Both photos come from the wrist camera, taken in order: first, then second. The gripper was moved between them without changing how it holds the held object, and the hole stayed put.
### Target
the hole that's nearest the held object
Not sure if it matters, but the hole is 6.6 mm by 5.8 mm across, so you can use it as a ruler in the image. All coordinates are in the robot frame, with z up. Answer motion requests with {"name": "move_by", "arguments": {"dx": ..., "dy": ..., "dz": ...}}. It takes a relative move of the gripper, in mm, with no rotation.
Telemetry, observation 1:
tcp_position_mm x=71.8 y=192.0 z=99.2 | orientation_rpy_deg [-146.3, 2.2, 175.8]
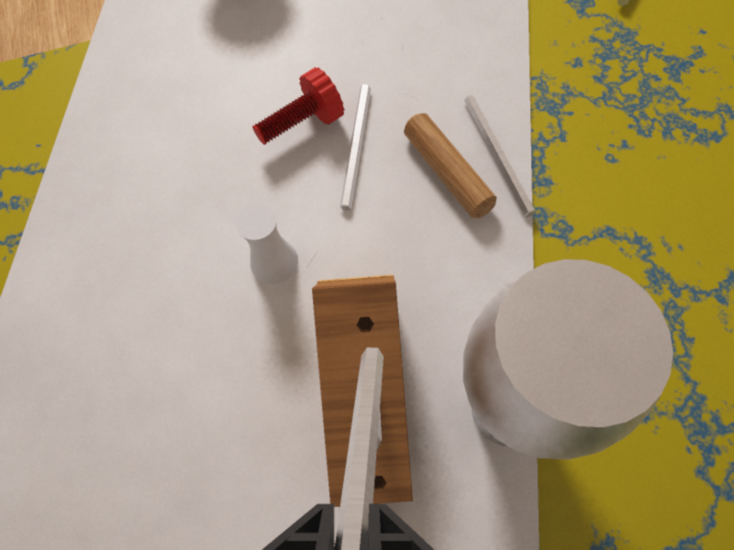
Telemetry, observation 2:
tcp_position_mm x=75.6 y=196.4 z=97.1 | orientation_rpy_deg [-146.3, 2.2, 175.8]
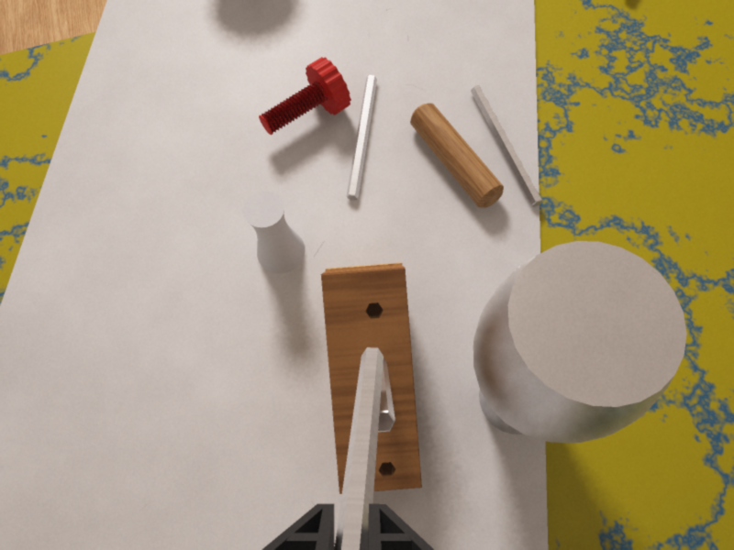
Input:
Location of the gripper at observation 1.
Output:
x=71.8 y=192.0 z=99.2
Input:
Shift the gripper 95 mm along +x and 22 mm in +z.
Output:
{"name": "move_by", "arguments": {"dx": 95.0, "dy": 0.0, "dz": 22.0}}
